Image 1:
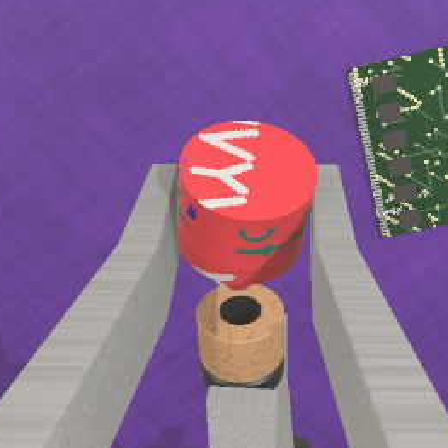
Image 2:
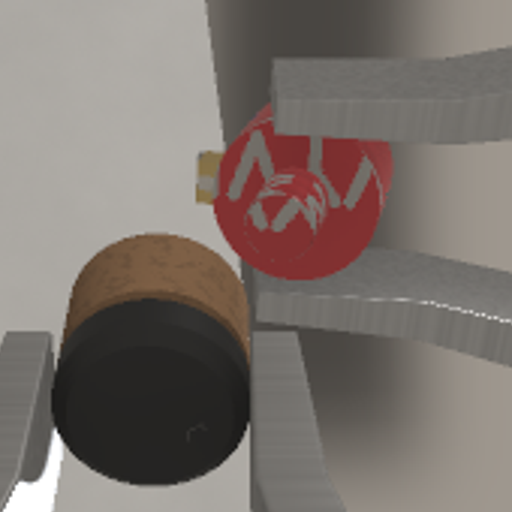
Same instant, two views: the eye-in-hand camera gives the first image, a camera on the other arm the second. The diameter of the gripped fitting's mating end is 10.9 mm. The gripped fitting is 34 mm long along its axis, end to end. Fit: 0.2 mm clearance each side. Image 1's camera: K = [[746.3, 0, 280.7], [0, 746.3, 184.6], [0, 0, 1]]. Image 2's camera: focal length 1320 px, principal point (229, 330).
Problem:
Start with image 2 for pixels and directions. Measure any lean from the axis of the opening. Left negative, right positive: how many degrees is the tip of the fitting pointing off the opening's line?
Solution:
-12°
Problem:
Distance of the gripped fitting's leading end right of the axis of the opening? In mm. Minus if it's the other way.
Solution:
17
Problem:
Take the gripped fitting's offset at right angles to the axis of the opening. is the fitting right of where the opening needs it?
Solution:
yes
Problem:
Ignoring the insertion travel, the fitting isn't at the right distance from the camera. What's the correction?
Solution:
Bring it closer to the camera.
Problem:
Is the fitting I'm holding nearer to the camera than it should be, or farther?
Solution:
It's farther than it should be.
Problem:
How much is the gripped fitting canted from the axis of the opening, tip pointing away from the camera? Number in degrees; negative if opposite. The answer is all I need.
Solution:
-8
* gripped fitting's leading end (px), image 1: (234, 271)
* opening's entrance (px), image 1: (240, 310)
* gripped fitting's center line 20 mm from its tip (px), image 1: (242, 214)
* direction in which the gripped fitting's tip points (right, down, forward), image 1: [-0.13, 0.68, 0.72]
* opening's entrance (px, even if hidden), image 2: (159, 311)
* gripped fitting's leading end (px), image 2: (279, 228)
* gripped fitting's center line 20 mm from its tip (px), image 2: (301, 189)
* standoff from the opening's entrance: 27 mm
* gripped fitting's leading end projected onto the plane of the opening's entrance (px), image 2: (286, 323)
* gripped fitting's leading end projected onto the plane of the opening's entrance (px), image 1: (238, 357)
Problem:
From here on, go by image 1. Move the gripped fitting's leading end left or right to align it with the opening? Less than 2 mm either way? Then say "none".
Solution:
none
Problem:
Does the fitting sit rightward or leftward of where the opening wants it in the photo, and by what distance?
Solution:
Leftward, 1 mm
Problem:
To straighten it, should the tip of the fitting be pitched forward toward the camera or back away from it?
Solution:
The tip should be pitched forward toward the camera.
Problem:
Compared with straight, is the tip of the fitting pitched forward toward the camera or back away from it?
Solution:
The tip is pitched back away from the camera.
